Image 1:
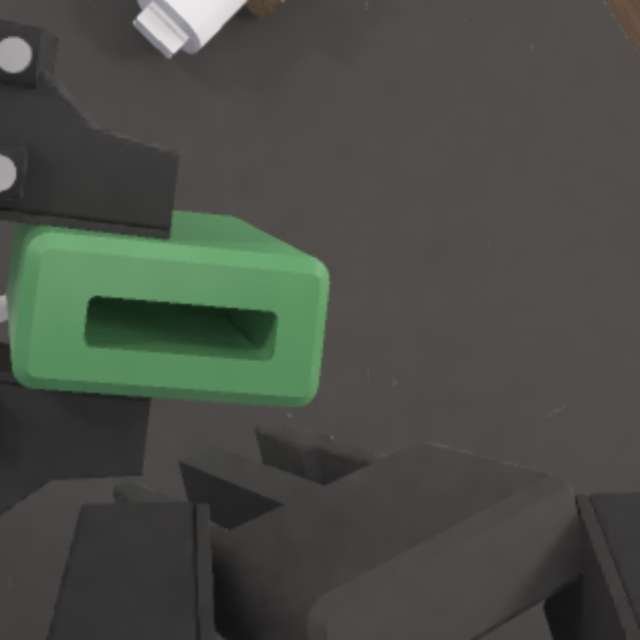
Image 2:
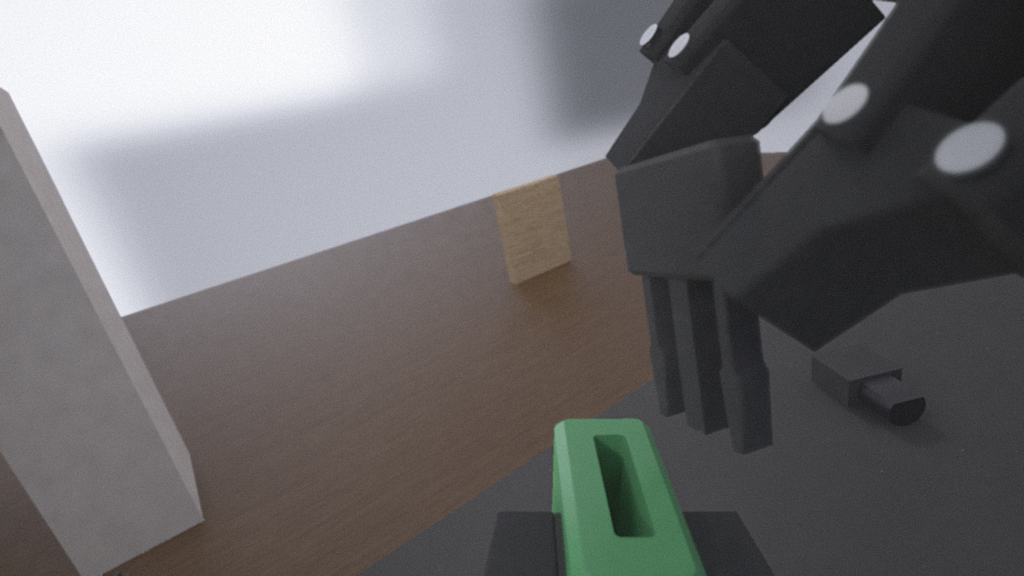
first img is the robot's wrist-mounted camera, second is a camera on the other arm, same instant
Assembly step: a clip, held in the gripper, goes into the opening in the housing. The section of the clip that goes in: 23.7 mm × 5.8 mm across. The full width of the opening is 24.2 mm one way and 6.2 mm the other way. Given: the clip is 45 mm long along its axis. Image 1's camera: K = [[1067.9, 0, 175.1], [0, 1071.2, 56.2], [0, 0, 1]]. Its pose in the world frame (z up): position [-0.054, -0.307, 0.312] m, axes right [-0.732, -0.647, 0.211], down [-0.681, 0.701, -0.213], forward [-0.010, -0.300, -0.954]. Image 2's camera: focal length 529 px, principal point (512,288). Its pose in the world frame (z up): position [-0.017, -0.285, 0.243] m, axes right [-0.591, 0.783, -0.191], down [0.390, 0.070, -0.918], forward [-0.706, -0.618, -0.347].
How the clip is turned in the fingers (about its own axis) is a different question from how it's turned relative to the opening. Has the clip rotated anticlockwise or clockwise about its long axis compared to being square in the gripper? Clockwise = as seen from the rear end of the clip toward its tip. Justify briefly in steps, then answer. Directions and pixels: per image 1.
Across its tip, its midline runs from (194,452) to (206,502)
Square in the fingers, that would run from (199,451) to (200,504)
So it's rolled about 14° anticlockwise
Answer: Anticlockwise

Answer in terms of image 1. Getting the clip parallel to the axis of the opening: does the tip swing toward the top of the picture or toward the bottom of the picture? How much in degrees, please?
Up, 7°

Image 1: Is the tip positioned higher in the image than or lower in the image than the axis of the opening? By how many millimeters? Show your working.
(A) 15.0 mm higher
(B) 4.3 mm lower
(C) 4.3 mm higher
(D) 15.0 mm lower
Tip at (200,477), opening at (182,329)
Gap along the axis ≈ 9.0 mm
Pushed straight in, it lands at (185,451)
Its miss has a component of 122.7 px toward the bottom of the picture
Scale that way ≈ 8.18 px/mm
Offset = 122.7 / 8.18 = 15.0 mm
Answer: D

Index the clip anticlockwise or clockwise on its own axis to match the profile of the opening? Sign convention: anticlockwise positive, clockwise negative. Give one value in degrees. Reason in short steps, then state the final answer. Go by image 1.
Across its tip, its midline runs from (194,452) to (206,502)
Matched to the opening, that would run from (201,450) to (198,504)
So it's rolled about 20° anticlockwise
Answer: -20

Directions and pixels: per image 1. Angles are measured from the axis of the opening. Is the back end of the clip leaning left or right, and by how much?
Right, 16°

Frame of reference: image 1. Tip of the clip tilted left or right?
Left
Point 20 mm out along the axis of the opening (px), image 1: (215,370)
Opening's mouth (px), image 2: (620,479)
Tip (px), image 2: (710,427)
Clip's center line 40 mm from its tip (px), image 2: (680,187)
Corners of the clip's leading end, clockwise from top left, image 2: (659,413), (685,405), (774,444), (742,455)
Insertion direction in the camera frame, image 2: [0.01, 0.93, 0.37]
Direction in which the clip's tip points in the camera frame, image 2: [0.16, 0.98, 0.11]
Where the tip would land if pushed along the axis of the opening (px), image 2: (703,470)

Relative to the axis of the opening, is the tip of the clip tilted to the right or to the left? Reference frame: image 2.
Right

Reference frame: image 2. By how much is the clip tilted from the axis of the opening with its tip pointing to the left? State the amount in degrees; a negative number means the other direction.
-14
